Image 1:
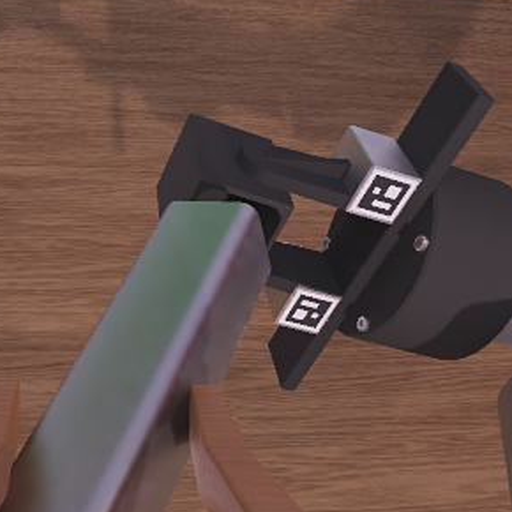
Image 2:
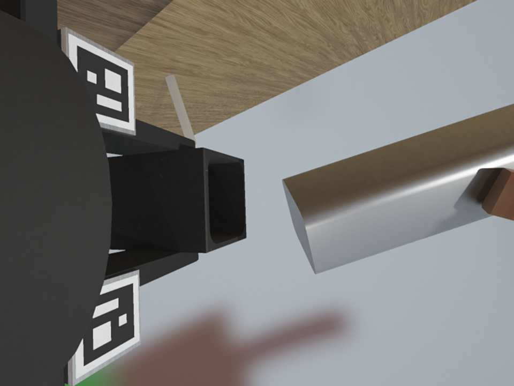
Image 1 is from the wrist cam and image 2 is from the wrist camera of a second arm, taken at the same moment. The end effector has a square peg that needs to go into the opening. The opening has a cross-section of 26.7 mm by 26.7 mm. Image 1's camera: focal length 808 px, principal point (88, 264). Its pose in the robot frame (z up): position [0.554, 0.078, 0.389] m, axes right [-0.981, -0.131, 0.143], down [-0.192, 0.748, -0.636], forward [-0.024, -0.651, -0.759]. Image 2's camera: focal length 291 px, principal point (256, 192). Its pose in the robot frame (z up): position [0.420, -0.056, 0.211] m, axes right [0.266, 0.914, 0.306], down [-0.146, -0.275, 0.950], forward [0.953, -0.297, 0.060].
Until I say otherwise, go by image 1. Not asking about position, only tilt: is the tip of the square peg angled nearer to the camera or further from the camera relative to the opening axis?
nearer
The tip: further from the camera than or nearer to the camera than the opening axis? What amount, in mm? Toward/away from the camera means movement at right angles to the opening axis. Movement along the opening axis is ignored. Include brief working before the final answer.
Image 1: tip at (218, 240), opening at (226, 233)
Image 2: tip at (298, 225), opening at (228, 199)
Let g be the gap along the axis, d the offset away from image 1's camera, and s the offset to the right in image 1
s ≈ -2.7 mm
In image 1 it looks 1.2 mm out along the axis: 0.57 g + 0.82 d + 0.01 s = 1.2
In image 2 it looks 23.0 mm out along the axis: 0.9 g - 0.23 d - 0.36 s = 23.0
Solving: g = 21.1 mm, d = -13.2 mm
Final answer: nearer, 13.2 mm
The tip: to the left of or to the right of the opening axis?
left
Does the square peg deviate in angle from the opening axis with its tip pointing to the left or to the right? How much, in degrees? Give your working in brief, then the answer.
Tip at (218, 240)
50 mm back along its center line: (148, 375)
If it were straight, that would be at (241, 367)
The difference has a component of 94.3 px to the left
At about 4.38 px/mm, that's 94.3 / 4.38 = 21.5 mm
Its tail end leans asin(21.5 / 50) = 25° that way, so its tip points to the right
Final answer: right, 25 degrees
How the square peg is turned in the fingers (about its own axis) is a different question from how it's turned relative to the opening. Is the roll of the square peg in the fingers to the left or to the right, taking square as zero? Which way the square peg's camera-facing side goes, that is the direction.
left
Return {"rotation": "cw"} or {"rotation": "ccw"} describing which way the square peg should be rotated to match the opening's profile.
{"rotation": "cw"}
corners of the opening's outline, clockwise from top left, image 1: (203, 185), (287, 211), (248, 278), (169, 255)
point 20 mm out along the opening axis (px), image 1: (234, 273)
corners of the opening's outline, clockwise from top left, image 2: (207, 153), (242, 163), (245, 234), (210, 246)
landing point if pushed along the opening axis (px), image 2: (240, 225)
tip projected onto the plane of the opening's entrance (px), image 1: (211, 199)
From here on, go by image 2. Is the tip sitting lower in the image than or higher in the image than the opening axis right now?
lower
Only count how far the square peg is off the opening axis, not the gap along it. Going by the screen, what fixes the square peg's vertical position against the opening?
Bring it higher
